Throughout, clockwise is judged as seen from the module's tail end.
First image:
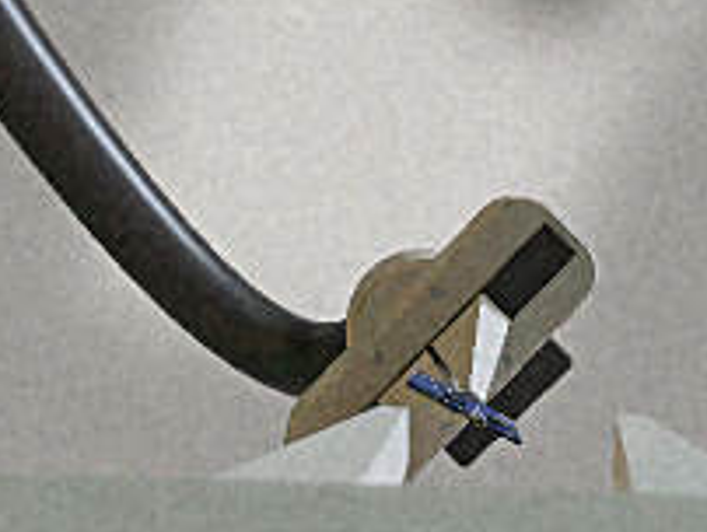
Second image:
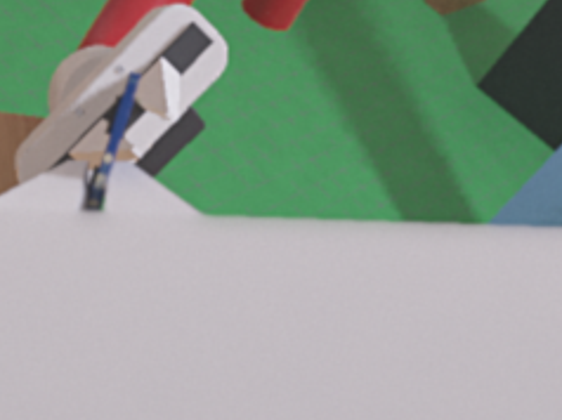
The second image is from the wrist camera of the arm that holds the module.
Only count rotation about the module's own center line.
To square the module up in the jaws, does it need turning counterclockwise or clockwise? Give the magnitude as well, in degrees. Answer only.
16° counterclockwise

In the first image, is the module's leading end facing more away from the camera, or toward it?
toward
